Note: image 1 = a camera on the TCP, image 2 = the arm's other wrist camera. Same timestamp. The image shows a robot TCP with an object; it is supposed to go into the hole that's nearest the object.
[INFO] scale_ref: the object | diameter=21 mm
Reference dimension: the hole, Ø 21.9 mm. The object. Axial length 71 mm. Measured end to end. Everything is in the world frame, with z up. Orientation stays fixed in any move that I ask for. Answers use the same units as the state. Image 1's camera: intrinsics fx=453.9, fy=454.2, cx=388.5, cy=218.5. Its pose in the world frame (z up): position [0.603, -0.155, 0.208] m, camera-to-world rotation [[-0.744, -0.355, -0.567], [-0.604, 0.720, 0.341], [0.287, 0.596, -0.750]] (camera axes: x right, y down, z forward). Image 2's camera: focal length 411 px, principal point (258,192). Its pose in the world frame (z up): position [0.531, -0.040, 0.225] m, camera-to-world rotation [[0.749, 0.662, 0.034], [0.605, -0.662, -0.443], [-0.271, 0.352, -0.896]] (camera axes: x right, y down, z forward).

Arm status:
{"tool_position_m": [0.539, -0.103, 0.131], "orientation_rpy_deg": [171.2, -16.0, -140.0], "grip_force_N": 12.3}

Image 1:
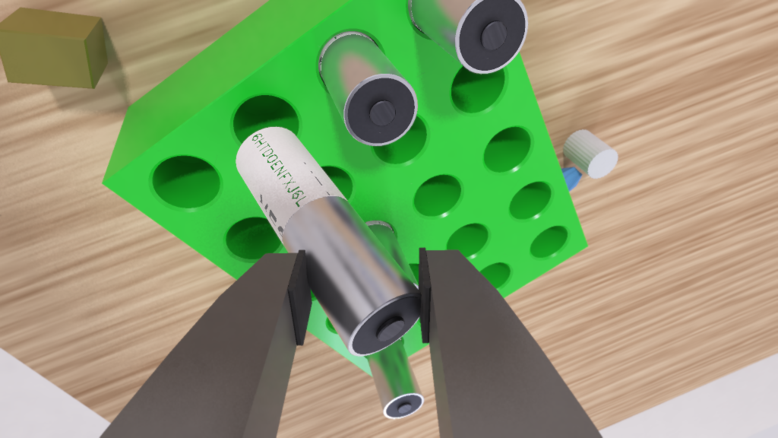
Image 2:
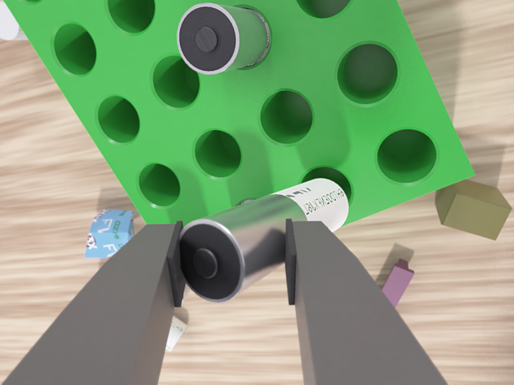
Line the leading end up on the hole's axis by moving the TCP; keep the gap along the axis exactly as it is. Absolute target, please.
[0.539, -0.105, 0.131]
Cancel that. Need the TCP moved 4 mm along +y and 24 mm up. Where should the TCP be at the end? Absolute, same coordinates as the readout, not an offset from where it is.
[0.539, -0.099, 0.155]
